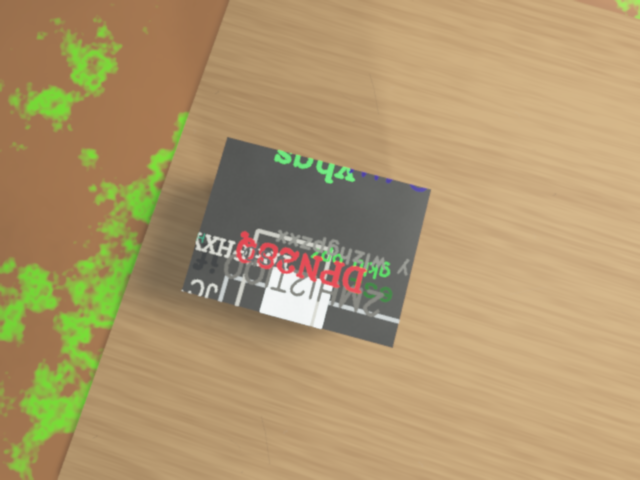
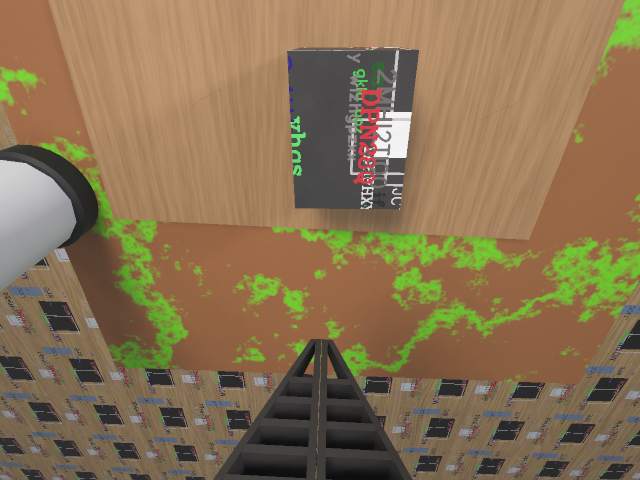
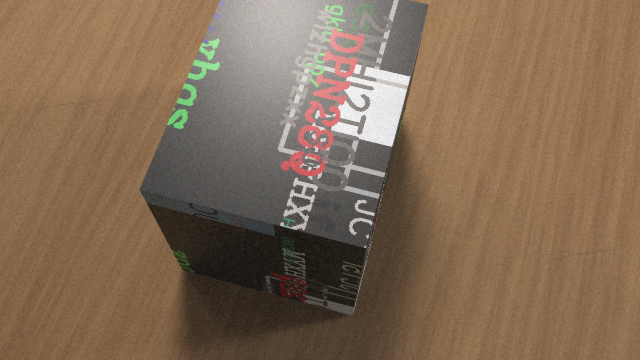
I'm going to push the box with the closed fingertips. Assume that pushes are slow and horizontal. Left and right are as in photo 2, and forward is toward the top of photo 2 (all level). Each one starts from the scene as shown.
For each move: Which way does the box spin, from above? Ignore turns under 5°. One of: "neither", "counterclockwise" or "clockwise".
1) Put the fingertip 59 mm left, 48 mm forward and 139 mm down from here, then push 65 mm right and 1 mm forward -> clockwise
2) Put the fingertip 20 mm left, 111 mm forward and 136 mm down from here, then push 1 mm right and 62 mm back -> counterclockwise
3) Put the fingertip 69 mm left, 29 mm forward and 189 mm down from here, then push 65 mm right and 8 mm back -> counterclockwise
